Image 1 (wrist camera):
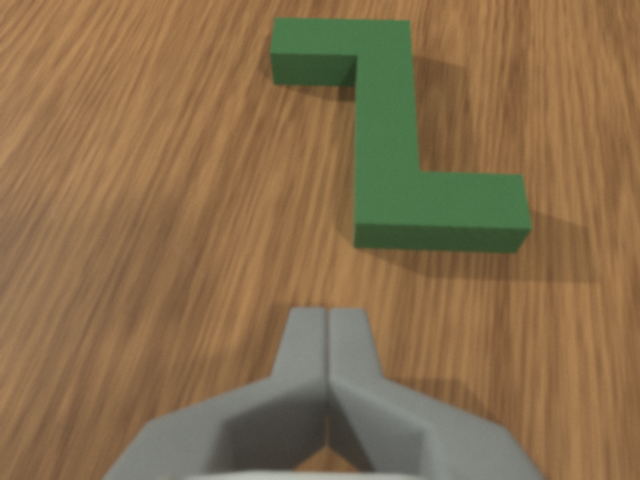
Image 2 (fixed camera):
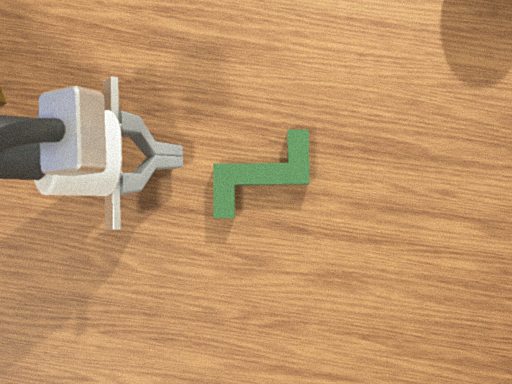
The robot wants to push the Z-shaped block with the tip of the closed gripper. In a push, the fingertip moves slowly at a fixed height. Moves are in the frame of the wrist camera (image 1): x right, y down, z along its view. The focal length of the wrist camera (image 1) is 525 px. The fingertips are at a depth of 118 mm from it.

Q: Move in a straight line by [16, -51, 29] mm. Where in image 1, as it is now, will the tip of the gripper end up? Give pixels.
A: [382, 138]

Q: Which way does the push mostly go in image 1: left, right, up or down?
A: up

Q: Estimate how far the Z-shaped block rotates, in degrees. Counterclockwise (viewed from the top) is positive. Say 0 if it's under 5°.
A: 0
